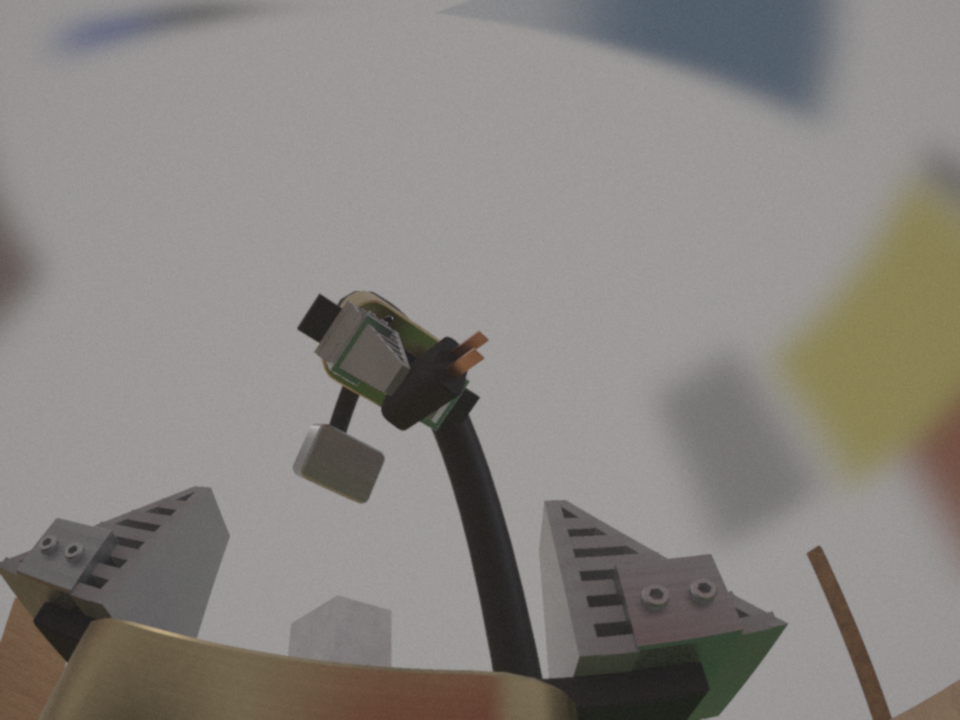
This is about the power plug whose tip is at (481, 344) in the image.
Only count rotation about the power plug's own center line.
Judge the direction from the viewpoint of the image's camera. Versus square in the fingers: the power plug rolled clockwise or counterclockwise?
clockwise
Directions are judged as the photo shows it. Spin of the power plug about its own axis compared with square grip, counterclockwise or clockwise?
clockwise
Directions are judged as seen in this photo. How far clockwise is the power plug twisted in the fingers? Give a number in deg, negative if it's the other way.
10.3
